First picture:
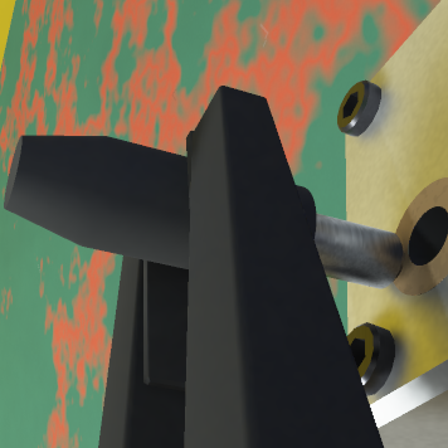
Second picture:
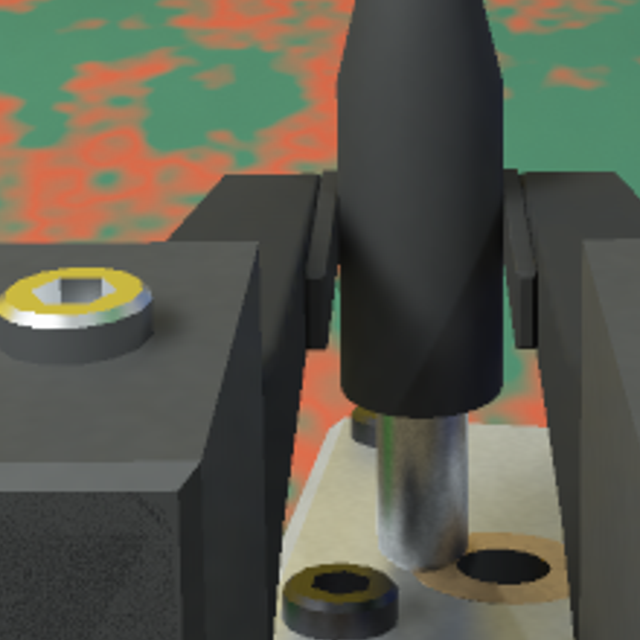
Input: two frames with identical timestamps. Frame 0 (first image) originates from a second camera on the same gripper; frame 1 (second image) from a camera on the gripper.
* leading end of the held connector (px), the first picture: (391, 262)
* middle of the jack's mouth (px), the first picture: (428, 236)
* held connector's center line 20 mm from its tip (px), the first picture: (198, 216)
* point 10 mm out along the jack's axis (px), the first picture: (332, 197)
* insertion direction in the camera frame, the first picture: [0.92, 0.34, 0.20]
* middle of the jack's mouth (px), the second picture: (503, 566)
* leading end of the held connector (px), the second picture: (423, 556)
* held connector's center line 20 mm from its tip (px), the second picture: (420, 239)
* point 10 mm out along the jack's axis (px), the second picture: (508, 402)
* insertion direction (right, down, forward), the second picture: [-0.03, 1.00, 0.03]
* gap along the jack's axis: 0.4 mm
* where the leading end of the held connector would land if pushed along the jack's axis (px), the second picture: (422, 563)
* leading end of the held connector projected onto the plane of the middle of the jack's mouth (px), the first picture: (395, 263)
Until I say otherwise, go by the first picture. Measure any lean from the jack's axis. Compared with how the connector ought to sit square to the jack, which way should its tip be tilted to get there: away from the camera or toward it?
Toward it
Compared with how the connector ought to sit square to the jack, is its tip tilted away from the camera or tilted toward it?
Away from the camera
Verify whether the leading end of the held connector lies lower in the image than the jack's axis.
yes
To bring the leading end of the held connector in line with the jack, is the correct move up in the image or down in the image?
up
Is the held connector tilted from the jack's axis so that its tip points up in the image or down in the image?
up
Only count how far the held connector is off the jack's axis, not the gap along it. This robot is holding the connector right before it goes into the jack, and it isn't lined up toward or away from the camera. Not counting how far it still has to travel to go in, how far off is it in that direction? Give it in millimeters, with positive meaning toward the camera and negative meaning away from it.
-3.4 mm
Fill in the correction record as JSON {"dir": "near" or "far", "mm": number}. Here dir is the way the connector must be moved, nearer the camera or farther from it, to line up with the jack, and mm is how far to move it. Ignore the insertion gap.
{"dir": "near", "mm": 3.4}
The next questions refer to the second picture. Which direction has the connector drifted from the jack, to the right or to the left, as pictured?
It has drifted to the left.
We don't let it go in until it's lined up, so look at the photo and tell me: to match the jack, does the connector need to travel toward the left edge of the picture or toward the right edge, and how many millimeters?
Toward the right edge, 4.9 mm
